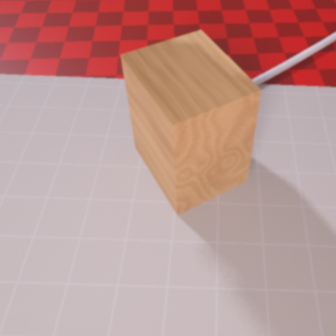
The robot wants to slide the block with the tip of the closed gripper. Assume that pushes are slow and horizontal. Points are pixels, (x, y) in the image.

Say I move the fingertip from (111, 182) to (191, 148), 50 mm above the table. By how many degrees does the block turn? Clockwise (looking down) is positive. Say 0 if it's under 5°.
-30
